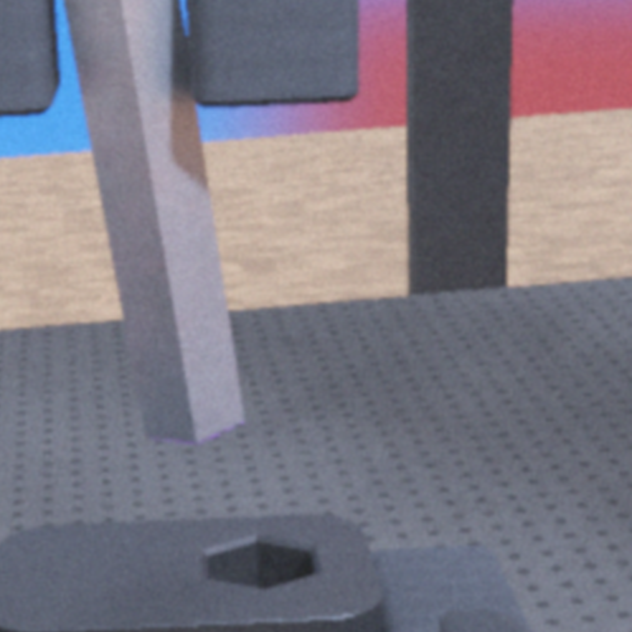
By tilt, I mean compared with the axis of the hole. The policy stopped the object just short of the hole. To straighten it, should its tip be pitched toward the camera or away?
Its tip should be pitched toward the camera.
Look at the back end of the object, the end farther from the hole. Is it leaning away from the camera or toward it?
Toward it
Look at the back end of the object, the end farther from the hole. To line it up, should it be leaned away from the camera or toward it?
Away
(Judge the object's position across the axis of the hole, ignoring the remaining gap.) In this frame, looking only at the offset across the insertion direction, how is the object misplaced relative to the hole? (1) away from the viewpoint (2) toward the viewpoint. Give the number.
1
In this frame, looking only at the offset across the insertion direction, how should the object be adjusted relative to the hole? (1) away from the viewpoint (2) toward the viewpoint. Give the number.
2
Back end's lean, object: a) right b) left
b
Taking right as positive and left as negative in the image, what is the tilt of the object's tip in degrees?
6°
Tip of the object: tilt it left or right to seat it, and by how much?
Left by 6°
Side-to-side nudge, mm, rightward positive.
4.6 mm
